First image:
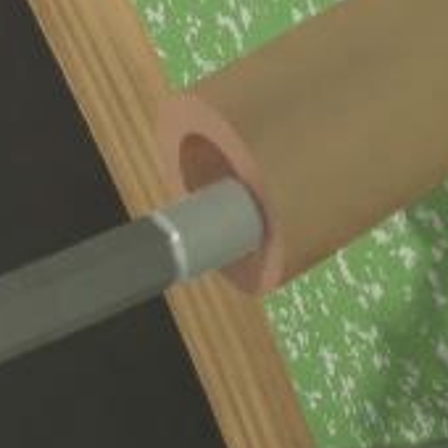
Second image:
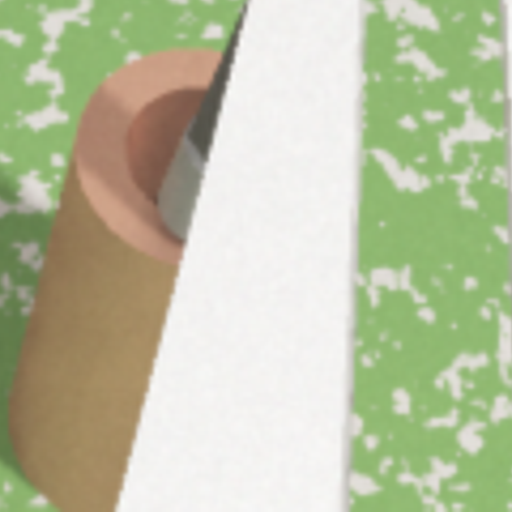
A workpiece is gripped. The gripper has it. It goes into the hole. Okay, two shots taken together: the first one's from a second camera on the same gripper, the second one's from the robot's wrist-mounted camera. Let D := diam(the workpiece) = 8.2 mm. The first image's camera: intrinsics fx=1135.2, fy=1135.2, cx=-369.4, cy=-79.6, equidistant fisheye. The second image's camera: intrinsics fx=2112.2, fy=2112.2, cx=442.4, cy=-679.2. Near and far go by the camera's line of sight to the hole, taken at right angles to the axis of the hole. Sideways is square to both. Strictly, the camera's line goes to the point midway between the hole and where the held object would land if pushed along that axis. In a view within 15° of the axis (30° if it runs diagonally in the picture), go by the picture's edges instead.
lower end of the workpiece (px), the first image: [246, 210]
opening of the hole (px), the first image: [216, 196]
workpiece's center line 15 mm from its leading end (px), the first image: [124, 267]
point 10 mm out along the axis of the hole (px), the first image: [141, 237]
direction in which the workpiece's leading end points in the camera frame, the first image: [0.95, -0.30, 0.04]
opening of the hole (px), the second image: [204, 153]
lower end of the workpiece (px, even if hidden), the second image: [197, 212]
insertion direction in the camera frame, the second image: [-0.25, 0.84, 0.48]
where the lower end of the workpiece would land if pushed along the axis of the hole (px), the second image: [196, 215]
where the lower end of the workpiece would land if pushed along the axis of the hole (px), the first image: [249, 208]
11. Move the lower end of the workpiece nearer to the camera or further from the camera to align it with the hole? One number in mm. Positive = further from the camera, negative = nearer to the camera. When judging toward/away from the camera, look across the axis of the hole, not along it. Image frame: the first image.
+6.1
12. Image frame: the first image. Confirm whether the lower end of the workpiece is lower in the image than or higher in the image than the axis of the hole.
lower
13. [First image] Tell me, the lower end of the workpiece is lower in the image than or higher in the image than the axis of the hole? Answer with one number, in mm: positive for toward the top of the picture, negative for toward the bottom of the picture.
-3.0
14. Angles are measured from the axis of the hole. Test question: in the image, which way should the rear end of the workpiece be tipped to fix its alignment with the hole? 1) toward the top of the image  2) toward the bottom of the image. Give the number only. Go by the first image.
2
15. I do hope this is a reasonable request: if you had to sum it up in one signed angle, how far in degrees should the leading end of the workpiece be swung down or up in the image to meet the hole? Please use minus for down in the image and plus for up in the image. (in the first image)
+4°
